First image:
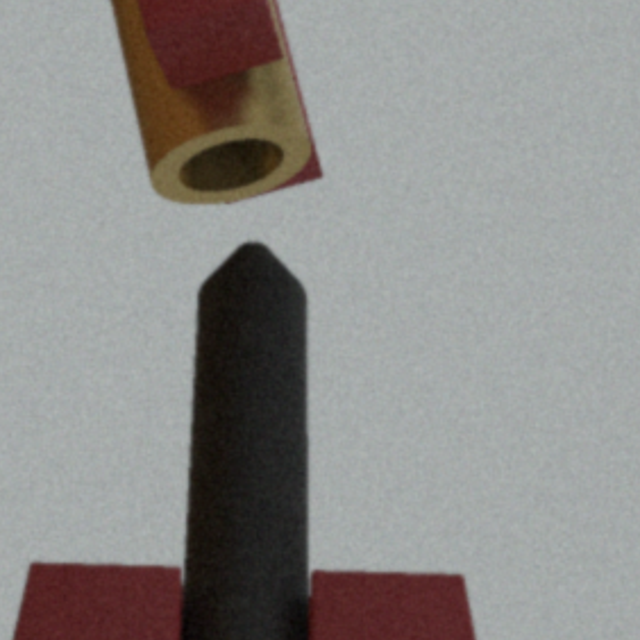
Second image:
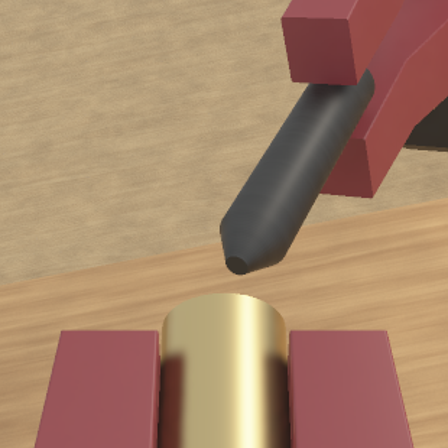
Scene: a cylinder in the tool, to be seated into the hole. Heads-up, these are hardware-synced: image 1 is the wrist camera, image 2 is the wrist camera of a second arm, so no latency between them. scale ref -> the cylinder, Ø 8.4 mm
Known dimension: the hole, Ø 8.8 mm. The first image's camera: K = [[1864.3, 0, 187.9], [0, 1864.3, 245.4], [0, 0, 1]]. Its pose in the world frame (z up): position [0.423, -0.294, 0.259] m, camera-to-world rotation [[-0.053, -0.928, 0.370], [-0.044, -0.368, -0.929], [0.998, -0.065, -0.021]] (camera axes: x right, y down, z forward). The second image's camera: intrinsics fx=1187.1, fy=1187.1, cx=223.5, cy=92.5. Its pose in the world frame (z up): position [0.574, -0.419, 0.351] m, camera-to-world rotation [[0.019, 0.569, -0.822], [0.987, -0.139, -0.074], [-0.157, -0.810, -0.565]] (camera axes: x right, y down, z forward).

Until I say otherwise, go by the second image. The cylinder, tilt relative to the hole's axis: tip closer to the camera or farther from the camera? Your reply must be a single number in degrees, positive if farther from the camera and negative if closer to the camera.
-10

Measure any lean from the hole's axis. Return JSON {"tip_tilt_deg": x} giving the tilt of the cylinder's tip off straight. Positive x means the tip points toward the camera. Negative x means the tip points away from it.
{"tip_tilt_deg": 10}

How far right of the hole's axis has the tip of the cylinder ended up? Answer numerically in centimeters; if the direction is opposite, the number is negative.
0.14

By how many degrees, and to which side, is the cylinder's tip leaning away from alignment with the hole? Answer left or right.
22 degrees, left

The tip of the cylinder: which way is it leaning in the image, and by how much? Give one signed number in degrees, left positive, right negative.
22°

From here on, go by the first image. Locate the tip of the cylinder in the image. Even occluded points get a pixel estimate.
(253,253)

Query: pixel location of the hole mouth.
(231,166)

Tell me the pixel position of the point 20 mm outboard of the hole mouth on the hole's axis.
(286,394)

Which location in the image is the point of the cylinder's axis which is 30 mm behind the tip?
(246,573)

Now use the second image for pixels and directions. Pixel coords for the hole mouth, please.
(223,330)

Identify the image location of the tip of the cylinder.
(236,265)

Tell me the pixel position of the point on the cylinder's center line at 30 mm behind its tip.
(322,121)

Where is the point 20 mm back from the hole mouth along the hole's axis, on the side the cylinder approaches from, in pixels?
(223,189)

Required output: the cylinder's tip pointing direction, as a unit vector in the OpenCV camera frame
[-0.38, 0.52, -0.76]

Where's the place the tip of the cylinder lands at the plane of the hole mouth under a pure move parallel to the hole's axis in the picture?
(237,329)

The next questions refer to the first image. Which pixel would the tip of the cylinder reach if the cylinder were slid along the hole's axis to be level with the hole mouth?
(230,158)
